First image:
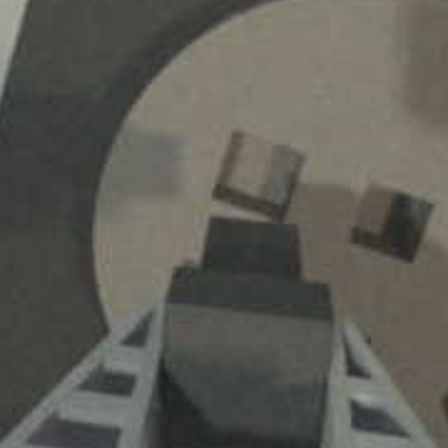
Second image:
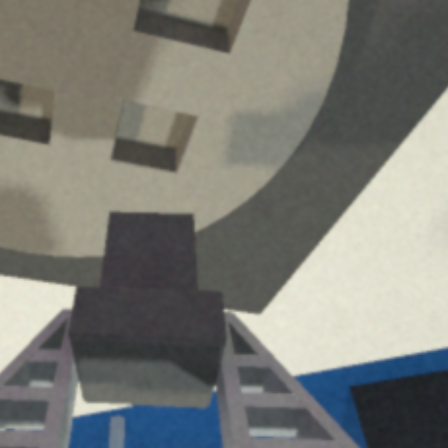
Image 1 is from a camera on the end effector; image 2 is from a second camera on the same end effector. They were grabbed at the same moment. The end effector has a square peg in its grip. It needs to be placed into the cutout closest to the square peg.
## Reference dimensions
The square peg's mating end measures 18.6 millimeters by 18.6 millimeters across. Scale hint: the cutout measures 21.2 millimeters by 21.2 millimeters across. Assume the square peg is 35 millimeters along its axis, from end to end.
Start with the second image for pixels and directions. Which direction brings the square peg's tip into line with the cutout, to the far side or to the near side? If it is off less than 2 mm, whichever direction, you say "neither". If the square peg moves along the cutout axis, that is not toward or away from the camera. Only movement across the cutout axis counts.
neither
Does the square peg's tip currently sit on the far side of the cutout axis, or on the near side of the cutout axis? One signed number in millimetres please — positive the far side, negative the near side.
-1.0
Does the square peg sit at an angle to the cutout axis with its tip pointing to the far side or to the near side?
Far side
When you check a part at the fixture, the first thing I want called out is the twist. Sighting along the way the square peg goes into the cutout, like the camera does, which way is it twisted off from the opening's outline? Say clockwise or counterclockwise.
counterclockwise
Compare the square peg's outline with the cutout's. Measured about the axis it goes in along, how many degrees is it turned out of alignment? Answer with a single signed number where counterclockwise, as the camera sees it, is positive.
+13 degrees
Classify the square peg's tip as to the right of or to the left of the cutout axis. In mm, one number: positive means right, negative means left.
0.0
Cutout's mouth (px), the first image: [258, 176]
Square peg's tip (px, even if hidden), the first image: [250, 257]
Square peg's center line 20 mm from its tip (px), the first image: [246, 324]
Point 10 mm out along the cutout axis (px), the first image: [256, 192]
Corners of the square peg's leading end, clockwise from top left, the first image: [215, 218], [292, 226], [285, 297], [210, 288]
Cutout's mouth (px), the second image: [152, 139]
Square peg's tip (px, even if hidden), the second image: [150, 237]
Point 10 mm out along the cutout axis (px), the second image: [152, 161]
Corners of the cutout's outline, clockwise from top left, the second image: [124, 101], [197, 117], [176, 173], [110, 160]
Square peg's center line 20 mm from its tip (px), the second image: [148, 308]
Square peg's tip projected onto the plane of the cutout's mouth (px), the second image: [152, 137]
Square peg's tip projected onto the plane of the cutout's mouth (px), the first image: [258, 180]
